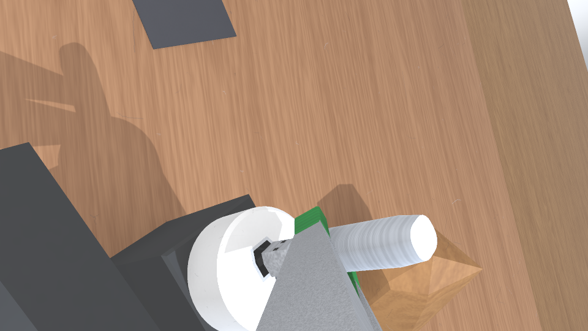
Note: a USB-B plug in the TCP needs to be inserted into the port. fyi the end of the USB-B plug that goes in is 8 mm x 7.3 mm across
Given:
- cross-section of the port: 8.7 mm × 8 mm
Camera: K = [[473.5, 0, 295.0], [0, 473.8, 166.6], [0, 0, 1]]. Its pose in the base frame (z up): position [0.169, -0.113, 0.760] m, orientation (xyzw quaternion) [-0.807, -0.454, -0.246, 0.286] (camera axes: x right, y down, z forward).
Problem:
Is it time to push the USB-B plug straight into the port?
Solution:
No. Twist the USB-B plug 3° clockwise, as seen from its tail end. Then push it straight in.

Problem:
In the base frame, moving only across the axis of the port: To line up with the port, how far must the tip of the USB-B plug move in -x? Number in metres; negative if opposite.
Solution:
0.0006

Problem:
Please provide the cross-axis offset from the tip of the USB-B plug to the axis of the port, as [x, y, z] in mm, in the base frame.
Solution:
[-0.6, -0.1, 0.0]

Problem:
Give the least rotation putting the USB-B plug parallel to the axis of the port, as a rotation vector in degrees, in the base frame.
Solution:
[0, -1, 0]

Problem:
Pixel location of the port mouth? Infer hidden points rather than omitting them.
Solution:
[266, 257]

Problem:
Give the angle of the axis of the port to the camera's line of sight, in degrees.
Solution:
38°

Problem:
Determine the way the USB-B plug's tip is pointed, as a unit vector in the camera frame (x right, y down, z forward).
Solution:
[-0.67, 0.22, 0.71]

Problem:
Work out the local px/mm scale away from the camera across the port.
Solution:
2.7

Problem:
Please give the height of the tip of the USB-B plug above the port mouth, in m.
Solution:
0.0024 m

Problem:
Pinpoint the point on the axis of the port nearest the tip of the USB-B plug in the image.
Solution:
[271, 256]

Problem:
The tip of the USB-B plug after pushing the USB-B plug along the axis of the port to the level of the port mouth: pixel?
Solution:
[267, 258]

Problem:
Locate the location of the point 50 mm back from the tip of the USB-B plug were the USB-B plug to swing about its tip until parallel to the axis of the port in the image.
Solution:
[421, 233]
